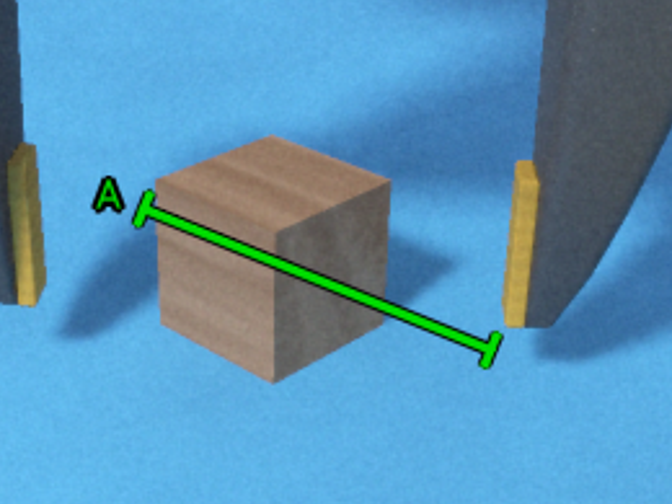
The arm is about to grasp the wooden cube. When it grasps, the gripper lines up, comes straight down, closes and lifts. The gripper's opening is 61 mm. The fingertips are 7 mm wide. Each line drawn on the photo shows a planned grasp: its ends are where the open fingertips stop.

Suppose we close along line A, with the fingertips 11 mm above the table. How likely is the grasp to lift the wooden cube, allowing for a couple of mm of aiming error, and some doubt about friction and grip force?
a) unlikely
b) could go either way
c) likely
c
